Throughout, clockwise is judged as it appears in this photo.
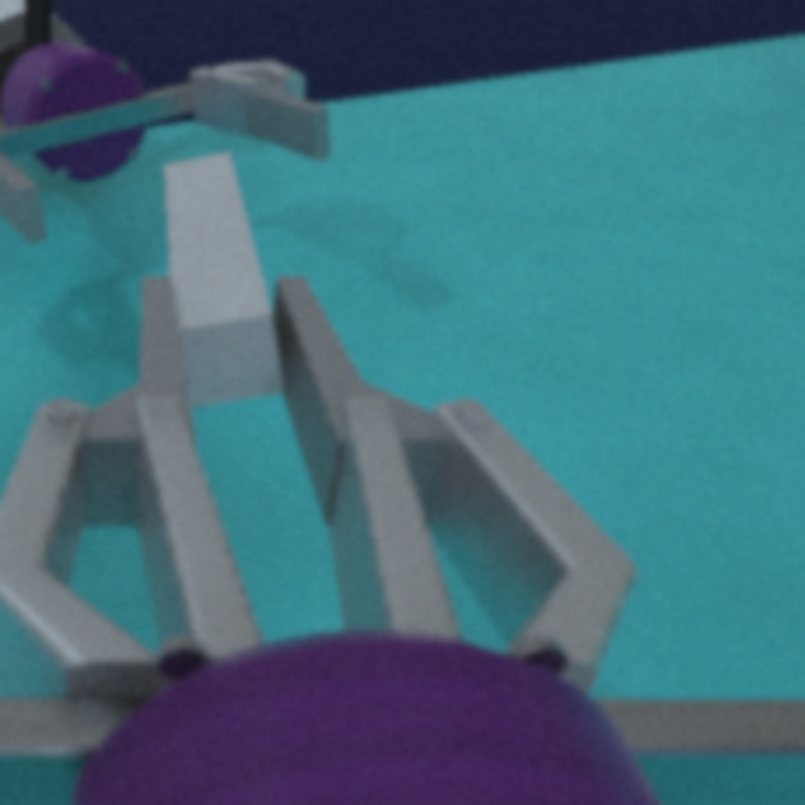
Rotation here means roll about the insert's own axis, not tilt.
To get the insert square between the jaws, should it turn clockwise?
Yes
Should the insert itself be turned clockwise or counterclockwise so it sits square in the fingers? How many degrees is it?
13 deg clockwise
